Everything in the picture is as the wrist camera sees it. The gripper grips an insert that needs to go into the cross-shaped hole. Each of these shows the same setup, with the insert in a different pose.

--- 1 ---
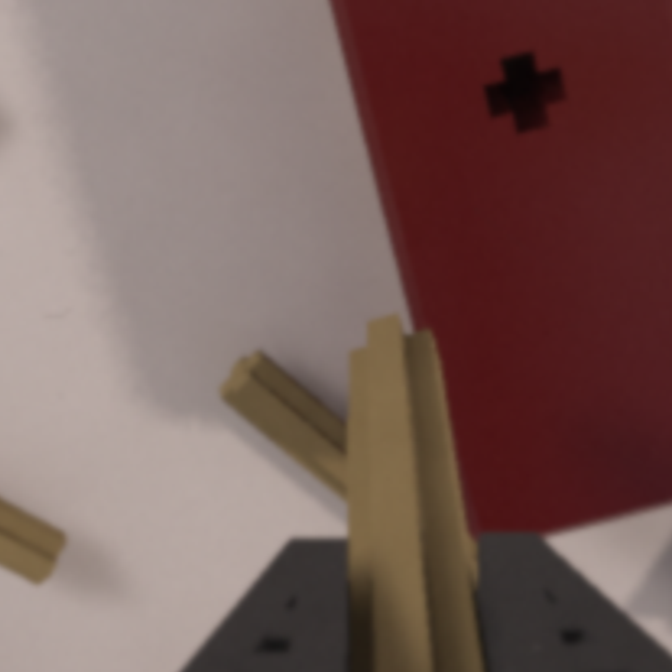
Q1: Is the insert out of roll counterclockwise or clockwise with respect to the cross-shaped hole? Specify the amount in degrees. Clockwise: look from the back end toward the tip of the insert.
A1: counterclockwise, 2°
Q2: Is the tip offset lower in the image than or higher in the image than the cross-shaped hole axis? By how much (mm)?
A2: lower, 22.6 mm
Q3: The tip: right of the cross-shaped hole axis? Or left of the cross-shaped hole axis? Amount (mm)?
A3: left, 15.7 mm
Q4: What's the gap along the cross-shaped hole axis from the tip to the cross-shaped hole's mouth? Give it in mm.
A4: Can't tell exactly when looking along the axis: roughly 12 to 28 mm. A look from the side would help.

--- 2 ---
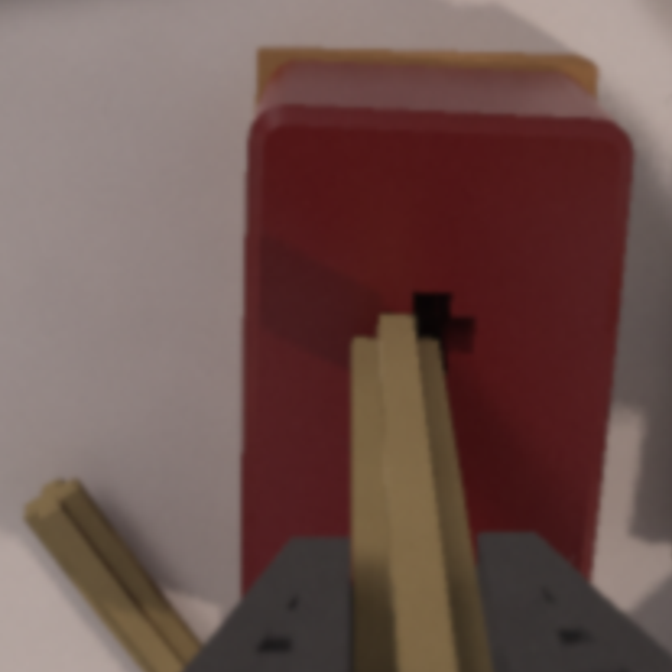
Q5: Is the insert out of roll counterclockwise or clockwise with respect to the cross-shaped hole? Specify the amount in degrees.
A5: counterclockwise, 1°
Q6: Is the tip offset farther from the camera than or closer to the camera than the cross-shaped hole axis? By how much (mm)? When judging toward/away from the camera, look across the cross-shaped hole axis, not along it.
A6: farther, 1.1 mm
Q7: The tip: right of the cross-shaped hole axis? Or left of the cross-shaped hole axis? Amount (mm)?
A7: left, 3.9 mm
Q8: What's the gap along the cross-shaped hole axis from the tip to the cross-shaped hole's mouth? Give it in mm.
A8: 1.5 mm

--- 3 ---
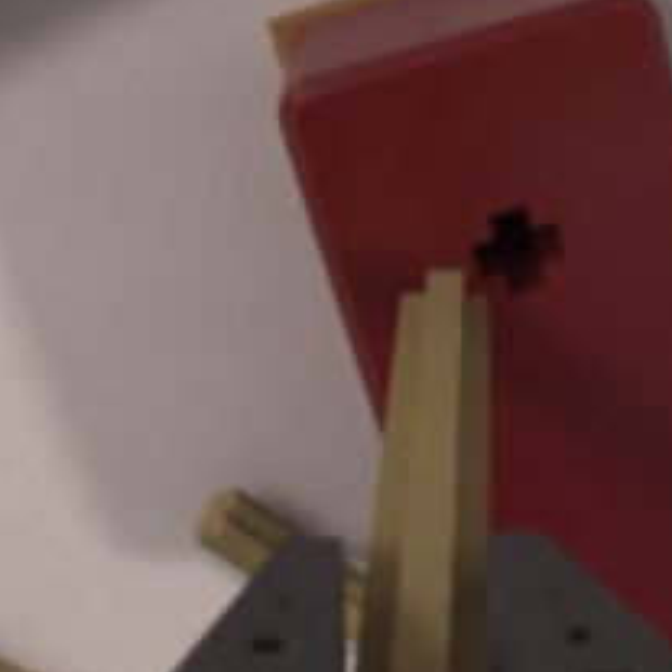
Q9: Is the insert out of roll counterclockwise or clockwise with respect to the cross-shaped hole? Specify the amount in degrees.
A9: clockwise, 16°
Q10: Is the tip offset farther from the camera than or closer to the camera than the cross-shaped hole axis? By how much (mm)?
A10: farther, 2.9 mm
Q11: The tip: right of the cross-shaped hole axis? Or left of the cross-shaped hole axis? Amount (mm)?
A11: left, 8.7 mm
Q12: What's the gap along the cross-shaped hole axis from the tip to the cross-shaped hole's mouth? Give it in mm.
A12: 2.0 mm

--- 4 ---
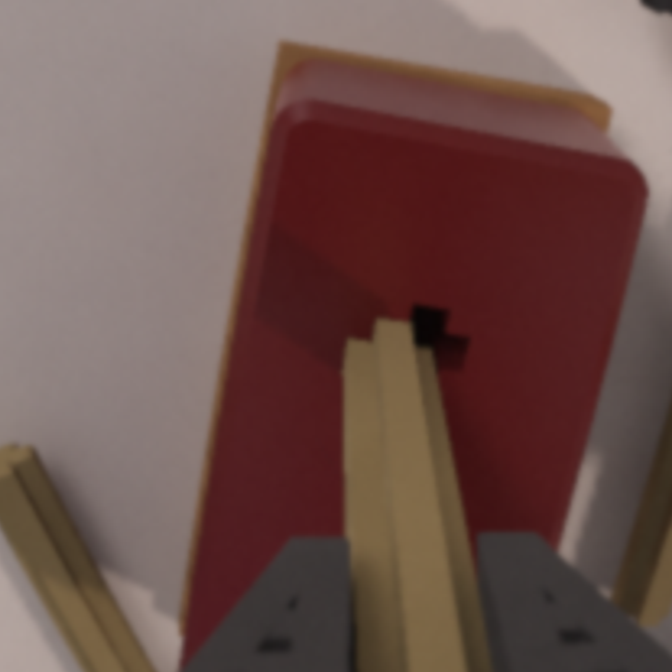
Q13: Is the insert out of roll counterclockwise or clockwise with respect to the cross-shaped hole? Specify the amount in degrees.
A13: counterclockwise, 3°
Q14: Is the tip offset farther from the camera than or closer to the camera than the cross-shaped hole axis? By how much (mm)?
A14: farther, 0.2 mm
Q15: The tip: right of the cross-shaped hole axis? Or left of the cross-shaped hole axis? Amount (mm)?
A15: left, 3.8 mm
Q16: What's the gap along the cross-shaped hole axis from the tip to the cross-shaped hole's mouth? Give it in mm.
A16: 0.9 mm

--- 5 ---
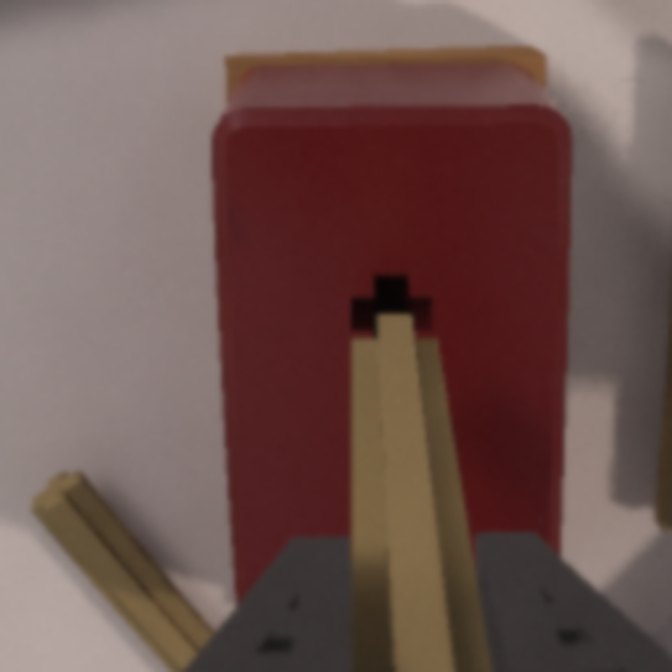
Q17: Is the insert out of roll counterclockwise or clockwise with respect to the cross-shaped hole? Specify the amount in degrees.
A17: 0°
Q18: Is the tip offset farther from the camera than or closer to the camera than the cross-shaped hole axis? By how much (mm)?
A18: 0.0 mm
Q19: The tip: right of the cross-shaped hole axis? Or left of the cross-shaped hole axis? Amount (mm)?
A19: 0.0 mm
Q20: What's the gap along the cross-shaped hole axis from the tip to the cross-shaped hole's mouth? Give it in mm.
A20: 11.8 mm

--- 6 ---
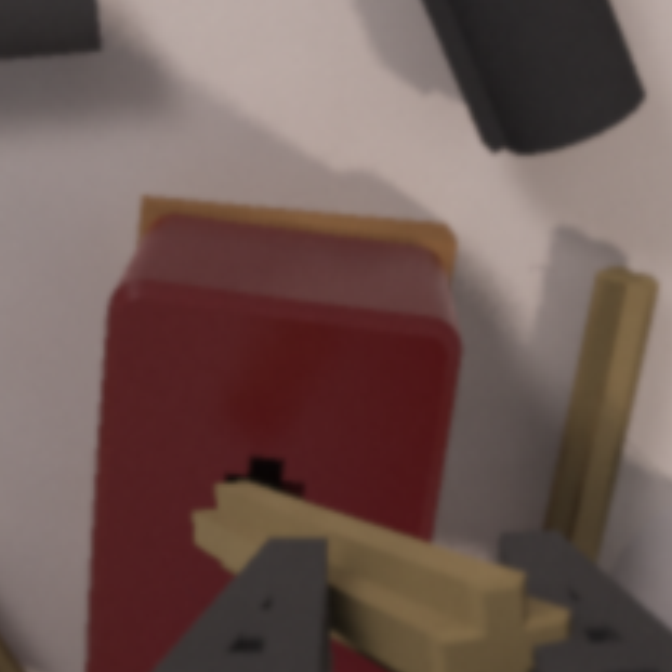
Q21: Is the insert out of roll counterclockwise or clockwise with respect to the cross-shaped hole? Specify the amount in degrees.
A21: counterclockwise, 8°
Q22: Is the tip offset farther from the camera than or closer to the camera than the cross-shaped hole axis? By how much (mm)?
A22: closer, 2.7 mm
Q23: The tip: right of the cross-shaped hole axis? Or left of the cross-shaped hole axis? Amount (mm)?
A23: left, 2.6 mm
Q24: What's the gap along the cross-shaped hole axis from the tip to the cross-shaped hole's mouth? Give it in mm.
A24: 13.4 mm

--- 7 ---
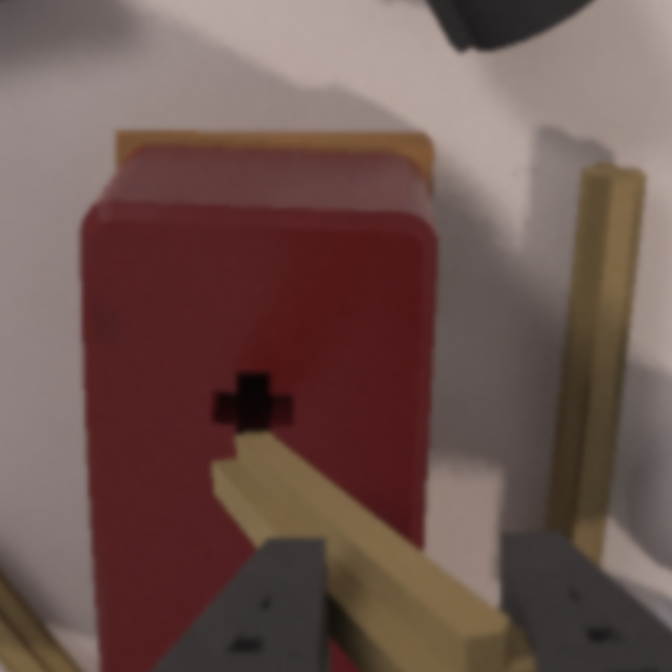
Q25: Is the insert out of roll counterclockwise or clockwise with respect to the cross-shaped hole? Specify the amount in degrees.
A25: counterclockwise, 3°
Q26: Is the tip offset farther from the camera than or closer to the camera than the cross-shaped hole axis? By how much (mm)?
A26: farther, 1.5 mm
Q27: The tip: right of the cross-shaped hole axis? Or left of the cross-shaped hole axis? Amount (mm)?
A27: right, 1.2 mm
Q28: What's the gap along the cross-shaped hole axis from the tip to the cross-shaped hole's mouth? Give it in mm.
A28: 12.8 mm

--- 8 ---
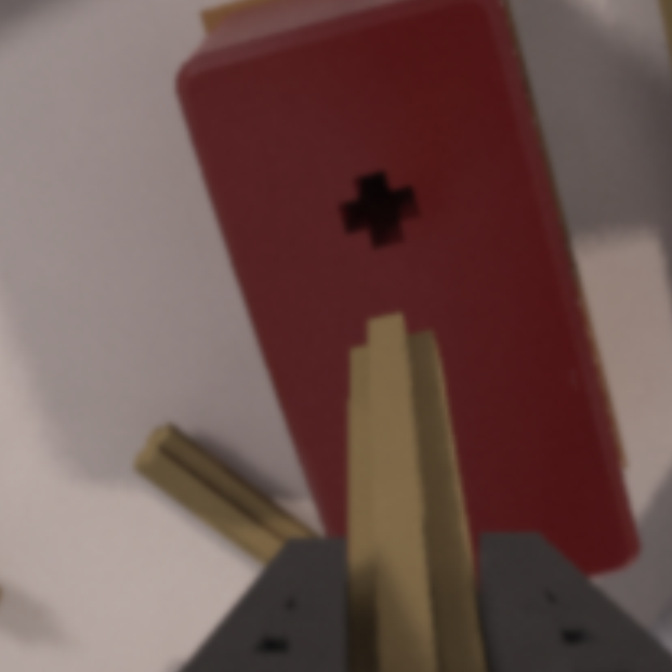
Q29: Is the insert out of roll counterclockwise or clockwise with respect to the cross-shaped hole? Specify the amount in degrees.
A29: clockwise, 2°
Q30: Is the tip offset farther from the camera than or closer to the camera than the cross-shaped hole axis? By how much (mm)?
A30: farther, 7.1 mm
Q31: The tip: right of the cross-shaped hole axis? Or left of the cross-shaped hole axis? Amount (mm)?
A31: right, 3.5 mm
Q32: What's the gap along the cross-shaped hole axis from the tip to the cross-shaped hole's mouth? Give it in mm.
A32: 24.0 mm
